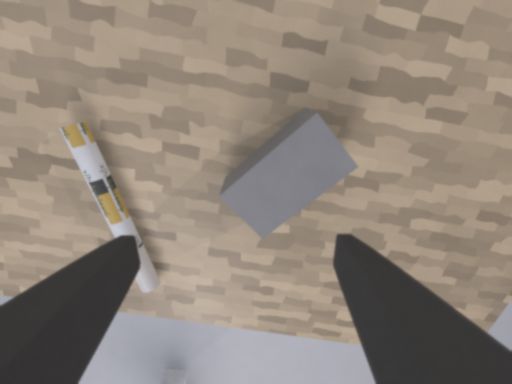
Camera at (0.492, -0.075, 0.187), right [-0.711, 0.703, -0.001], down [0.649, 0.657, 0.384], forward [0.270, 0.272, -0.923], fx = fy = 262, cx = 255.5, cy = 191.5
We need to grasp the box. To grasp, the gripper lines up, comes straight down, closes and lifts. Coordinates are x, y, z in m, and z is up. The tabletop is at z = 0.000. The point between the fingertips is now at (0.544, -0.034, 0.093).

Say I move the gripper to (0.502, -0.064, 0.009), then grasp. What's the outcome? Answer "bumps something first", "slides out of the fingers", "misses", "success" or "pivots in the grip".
bumps something first

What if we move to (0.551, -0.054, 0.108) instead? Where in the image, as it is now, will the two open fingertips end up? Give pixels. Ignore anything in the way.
(65, 252) and (297, 251)

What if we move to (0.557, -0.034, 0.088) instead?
(126, 260) and (309, 259)

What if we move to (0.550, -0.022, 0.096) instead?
(151, 278) and (344, 277)

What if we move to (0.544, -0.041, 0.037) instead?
(166, 189) and (302, 188)
